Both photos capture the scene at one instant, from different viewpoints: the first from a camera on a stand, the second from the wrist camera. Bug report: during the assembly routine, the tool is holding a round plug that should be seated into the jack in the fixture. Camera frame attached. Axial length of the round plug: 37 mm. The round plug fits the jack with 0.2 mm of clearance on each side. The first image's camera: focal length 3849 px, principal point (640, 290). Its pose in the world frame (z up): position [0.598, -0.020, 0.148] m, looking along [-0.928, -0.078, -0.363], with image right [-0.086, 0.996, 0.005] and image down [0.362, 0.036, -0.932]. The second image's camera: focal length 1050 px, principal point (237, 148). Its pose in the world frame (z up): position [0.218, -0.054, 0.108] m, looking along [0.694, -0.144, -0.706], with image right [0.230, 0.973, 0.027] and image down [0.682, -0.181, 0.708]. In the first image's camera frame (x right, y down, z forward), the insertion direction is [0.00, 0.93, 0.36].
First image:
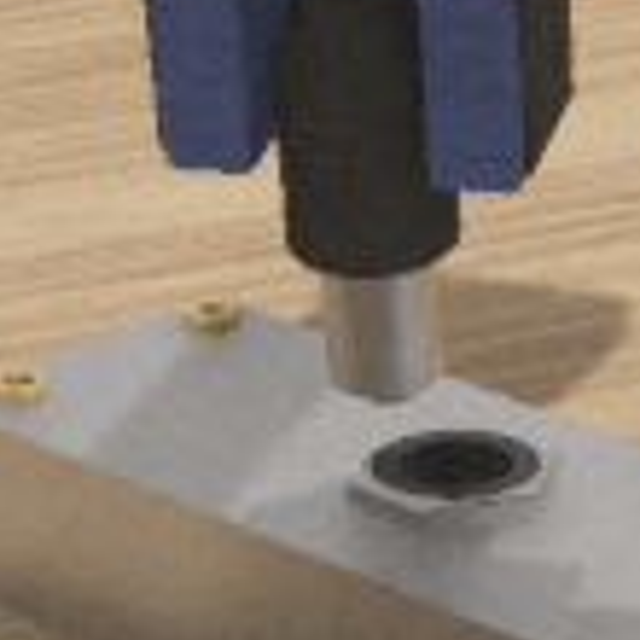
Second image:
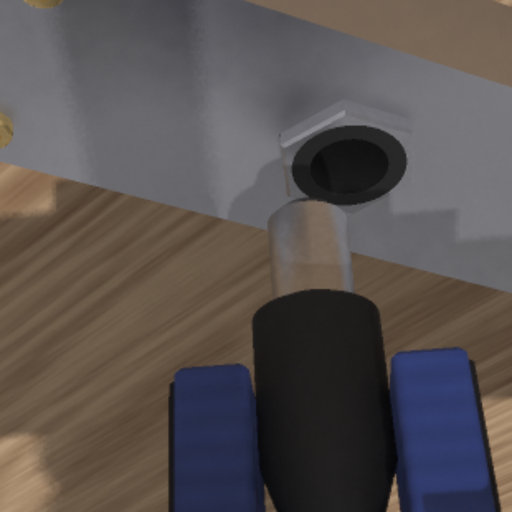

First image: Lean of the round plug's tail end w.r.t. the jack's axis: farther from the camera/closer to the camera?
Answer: Closer
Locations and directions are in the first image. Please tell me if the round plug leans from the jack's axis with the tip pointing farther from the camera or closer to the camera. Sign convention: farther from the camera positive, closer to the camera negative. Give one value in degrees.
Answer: 8.5
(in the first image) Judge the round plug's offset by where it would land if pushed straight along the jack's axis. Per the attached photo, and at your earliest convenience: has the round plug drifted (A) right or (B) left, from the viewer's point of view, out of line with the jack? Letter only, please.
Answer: B
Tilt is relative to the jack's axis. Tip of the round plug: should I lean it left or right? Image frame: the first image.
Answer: Left.
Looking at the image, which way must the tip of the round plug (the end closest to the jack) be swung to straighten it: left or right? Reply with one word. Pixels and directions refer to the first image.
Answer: left
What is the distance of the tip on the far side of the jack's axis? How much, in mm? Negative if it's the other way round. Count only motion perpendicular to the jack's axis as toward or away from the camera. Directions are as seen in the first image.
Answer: 1.4
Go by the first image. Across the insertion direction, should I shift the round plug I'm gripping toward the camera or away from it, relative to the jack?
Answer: I should shift it toward the camera.
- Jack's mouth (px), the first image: (455, 463)
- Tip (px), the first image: (386, 385)
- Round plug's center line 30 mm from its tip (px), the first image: (359, 55)
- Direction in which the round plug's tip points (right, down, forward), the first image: [0.04, 0.87, 0.50]
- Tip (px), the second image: (306, 212)
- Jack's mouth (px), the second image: (349, 166)
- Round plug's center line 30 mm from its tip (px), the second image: (328, 463)
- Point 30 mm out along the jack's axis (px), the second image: (379, 379)
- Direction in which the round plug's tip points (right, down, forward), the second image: [-0.04, -0.81, 0.59]
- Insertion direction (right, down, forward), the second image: [-0.03, -0.71, 0.71]
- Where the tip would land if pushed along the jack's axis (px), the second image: (302, 172)
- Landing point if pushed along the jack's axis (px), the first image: (387, 458)
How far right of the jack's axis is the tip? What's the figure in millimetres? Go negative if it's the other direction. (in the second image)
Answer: -5.7
